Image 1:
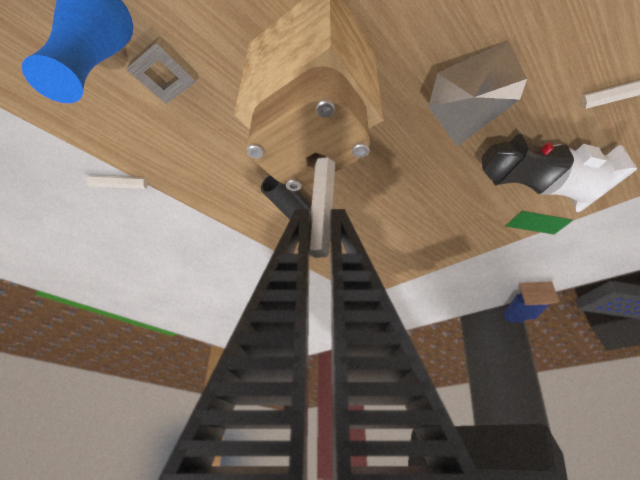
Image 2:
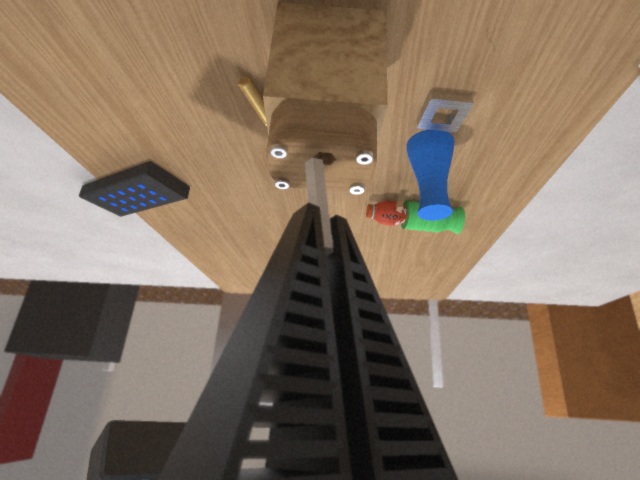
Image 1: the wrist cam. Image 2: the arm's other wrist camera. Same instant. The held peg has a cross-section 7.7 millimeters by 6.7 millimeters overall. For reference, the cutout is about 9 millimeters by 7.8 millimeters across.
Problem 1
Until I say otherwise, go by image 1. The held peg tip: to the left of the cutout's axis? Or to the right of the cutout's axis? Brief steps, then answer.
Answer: Leading end at (325, 163), cutout at (316, 161)
Gap along the axis ≈ 3.0 mm
Pushed straight in, it lands at (325, 157)
Its miss has a component of 8.4 px to the right
Scale that way ≈ 2.61 px/mm
Offset = 8.4 / 2.61 = 3.2 mm
So: Right
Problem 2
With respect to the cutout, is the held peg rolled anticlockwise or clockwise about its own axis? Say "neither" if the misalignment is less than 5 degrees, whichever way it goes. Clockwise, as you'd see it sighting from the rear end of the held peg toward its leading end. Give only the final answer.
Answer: Clockwise
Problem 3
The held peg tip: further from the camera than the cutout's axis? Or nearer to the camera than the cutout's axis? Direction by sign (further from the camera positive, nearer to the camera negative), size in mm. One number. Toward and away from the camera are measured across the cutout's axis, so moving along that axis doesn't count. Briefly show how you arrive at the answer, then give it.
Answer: Image 1: leading end at (325, 163), cutout at (316, 161)
Image 2: leading end at (314, 164), cutout at (324, 159)
Let g be the gap along the axis, d the offset away from image 1's camera, and s the offset to the right in image 1
s ≈ 3.2 mm
In image 1 it looks 0.7 mm out along the axis: 0.7 g + 0.72 d - 0.01 s = 0.7
In image 2 it looks 2.2 mm out along the axis: 0.81 g - 0.46 d - 0.35 s = 2.2
Solving: g = 3.0 mm, d = -1.9 mm
So: -1.9
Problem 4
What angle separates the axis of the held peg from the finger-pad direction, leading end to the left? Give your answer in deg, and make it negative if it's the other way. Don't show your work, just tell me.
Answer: -4
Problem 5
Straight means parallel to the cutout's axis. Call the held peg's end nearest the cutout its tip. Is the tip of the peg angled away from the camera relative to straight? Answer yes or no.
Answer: no
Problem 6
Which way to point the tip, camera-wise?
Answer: Away from the camera.
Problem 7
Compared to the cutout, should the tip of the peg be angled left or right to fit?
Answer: Left.
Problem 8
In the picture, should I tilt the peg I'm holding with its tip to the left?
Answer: Yes
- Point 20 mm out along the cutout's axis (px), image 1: (316, 201)
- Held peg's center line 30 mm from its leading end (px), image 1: (319, 235)
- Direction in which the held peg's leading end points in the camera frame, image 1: [0.07, -0.90, 0.42]
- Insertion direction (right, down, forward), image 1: [0.01, -0.83, 0.56]
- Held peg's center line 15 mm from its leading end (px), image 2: (317, 197)
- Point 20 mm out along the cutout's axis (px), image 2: (321, 205)
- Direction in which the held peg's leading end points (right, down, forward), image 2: [-0.09, -0.88, 0.47]
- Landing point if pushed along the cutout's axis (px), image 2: (314, 157)
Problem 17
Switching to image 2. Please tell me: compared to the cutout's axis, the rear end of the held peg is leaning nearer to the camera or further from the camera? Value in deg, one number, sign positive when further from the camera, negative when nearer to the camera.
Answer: -5
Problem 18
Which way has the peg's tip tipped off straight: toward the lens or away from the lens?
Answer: Away from the lens, by 5°.
